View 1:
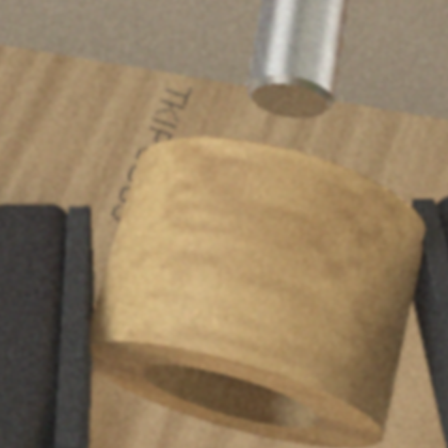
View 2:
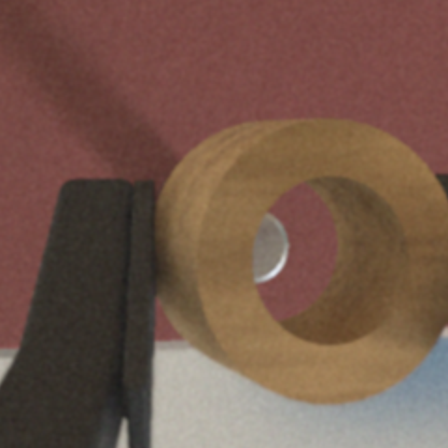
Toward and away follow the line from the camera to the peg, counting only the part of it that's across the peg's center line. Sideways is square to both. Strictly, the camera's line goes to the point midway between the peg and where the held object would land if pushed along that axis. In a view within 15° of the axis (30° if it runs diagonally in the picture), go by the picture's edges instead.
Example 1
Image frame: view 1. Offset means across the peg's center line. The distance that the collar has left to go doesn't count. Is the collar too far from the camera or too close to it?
Too far from the camera, by 1.5 mm.

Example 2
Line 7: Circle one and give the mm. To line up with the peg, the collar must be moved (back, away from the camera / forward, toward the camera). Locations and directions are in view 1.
Forward, toward the camera, 1.5 mm

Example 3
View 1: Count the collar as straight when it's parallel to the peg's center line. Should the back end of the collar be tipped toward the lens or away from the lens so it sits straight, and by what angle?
Toward the lens, 4°

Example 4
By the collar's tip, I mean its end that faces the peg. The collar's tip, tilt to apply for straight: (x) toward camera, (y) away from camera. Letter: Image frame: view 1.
y

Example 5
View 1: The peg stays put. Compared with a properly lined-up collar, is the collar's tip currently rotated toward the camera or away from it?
The tip is rotated 4° toward the camera.

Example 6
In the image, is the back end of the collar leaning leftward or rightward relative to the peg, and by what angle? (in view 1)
Leftward, 5°

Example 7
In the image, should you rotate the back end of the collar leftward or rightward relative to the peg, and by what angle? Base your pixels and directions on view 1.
Rightward, 5°
